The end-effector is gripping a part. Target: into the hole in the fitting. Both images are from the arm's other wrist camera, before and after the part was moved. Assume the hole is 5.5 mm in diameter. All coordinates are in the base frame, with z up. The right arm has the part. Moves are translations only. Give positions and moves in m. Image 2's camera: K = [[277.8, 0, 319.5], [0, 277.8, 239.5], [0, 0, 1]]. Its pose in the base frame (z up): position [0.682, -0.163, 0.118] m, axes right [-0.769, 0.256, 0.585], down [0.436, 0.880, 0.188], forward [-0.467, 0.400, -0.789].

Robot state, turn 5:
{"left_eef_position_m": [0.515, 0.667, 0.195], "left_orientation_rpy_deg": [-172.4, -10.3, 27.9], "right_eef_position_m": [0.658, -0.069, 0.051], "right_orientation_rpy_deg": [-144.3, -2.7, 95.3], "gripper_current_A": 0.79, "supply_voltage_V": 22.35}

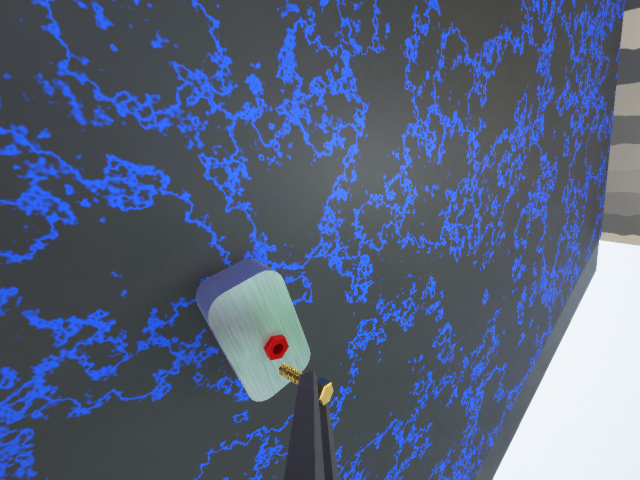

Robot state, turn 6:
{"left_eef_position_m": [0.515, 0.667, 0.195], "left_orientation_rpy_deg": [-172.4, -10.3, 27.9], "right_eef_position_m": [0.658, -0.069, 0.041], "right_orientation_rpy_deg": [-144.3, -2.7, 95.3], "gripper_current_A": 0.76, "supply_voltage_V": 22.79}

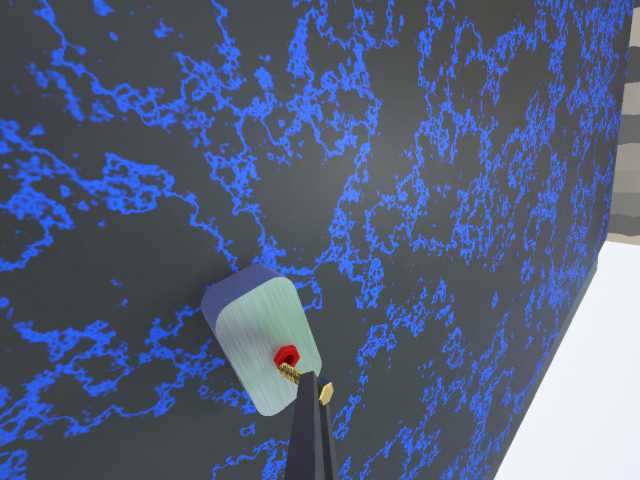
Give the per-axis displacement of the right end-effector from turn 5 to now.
[0.000, 0.000, -0.010]

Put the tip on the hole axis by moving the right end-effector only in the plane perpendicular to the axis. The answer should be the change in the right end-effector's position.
[-0.004, 0.000, 0.000]
